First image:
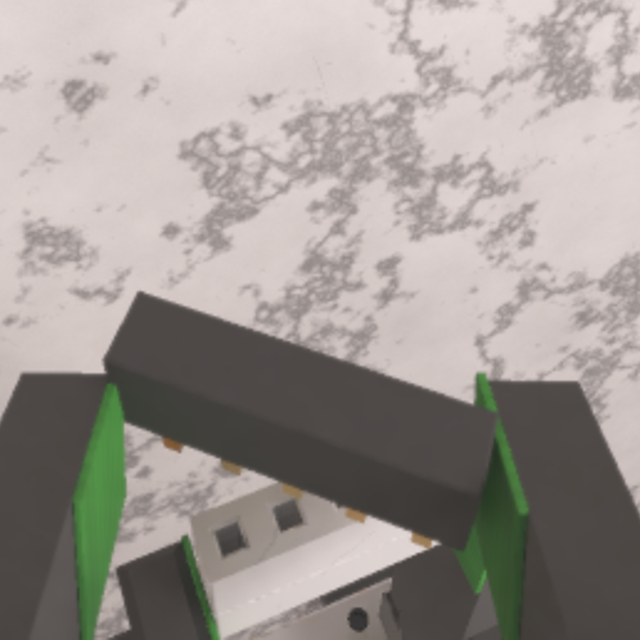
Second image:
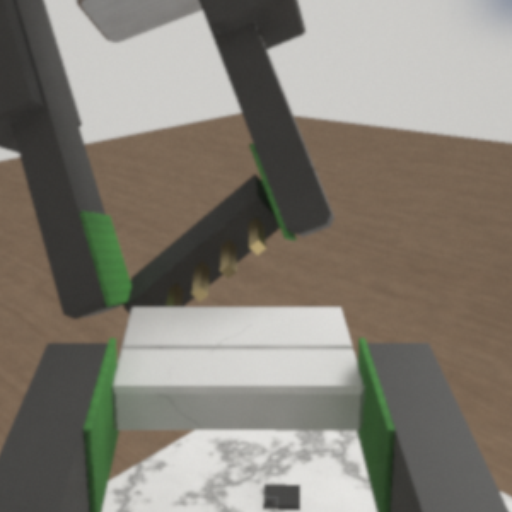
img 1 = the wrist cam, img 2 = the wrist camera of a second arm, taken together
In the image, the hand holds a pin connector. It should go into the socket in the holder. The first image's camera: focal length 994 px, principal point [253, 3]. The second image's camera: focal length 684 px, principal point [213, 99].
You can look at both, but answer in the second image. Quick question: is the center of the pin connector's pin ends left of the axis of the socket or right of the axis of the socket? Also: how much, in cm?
0.7 cm left

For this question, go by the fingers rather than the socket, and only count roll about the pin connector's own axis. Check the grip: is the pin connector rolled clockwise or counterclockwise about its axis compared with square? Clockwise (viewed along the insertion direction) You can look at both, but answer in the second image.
Clockwise

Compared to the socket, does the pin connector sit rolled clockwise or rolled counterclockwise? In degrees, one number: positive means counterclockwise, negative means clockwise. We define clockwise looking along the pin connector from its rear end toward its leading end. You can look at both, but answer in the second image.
-41.5
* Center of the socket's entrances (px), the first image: [343, 490]
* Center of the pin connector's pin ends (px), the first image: [294, 486]
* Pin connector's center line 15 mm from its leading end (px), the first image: [295, 432]
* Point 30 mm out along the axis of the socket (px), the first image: [353, 382]
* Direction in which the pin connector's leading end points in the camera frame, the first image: [0.03, 0.73, 0.68]
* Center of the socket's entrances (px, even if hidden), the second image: [236, 326]
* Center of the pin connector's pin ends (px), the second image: [200, 294]
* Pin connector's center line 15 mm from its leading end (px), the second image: [202, 260]
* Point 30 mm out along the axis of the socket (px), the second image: [234, 253]
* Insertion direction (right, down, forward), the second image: [-0.02, 0.25, -0.97]
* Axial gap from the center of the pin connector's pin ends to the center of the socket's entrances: 1.0 cm
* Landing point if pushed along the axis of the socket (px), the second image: [198, 322]
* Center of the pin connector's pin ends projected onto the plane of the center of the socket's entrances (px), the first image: [294, 518]

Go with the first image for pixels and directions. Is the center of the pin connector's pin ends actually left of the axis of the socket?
Yes
